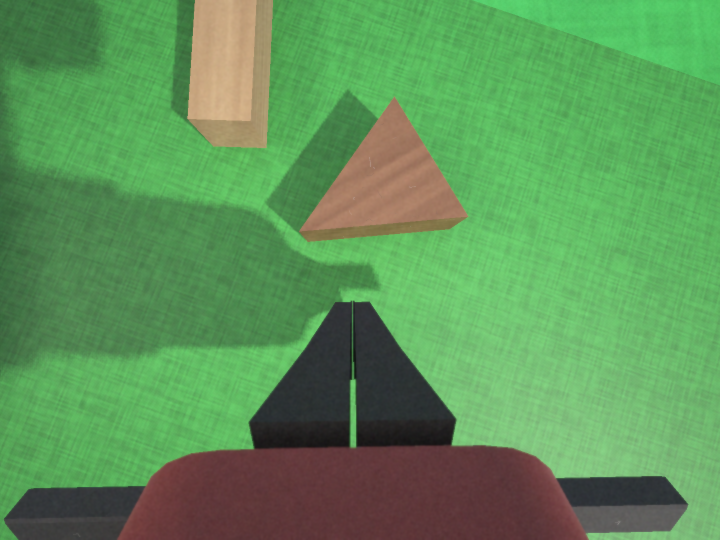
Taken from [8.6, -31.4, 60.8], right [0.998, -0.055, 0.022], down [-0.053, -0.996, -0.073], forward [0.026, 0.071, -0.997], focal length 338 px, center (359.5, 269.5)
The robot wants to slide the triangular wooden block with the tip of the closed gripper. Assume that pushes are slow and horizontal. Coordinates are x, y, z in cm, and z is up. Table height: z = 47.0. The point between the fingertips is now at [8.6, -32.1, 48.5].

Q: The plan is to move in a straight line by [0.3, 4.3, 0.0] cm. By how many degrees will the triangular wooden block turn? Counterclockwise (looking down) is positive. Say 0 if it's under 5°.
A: -24
